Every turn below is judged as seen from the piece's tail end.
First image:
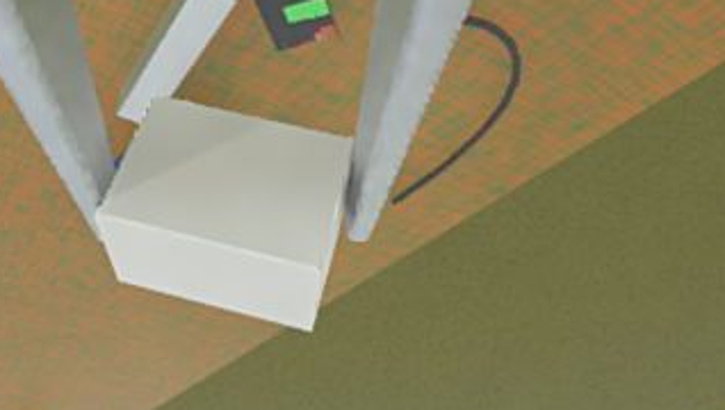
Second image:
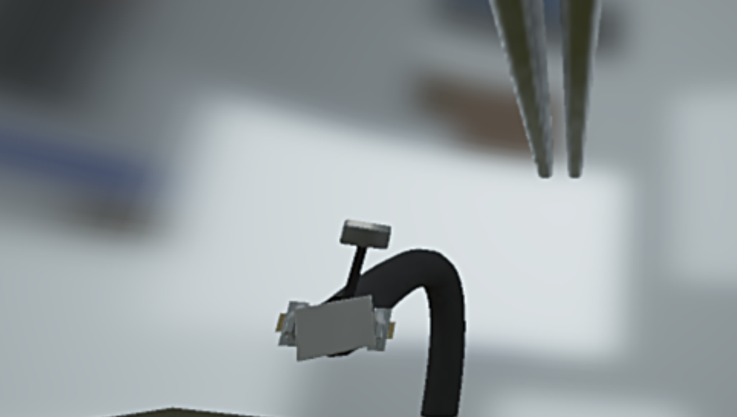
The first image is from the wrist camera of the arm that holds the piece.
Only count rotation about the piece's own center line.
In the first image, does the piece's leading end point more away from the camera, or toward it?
away

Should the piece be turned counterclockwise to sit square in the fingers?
yes
